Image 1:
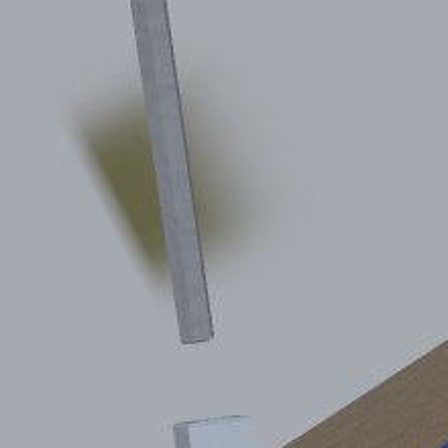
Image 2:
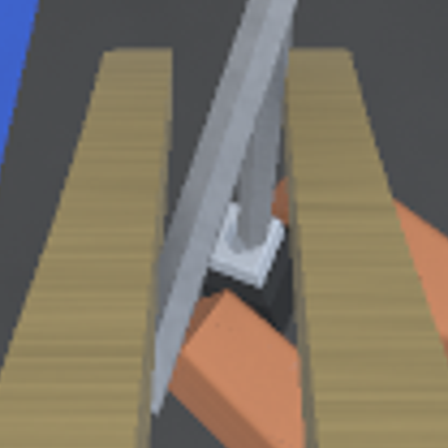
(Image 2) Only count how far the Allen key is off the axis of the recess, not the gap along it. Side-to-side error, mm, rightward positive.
1.3 mm
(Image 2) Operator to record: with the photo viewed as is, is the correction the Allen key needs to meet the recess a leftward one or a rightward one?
Leftward
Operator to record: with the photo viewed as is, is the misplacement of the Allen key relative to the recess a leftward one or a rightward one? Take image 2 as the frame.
Rightward
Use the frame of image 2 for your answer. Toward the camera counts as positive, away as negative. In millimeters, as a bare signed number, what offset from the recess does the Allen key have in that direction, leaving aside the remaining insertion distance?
3.0
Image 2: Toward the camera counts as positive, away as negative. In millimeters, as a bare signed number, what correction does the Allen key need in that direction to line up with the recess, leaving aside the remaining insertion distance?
-3.0
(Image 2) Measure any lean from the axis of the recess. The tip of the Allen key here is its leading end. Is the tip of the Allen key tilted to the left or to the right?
The tip is tilted to the left.
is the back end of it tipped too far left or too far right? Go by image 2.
right
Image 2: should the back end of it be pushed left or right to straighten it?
left
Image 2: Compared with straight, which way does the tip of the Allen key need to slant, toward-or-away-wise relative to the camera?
Toward the camera
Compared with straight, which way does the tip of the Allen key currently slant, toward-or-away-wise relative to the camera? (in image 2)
Away from the camera
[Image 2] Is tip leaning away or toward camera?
away
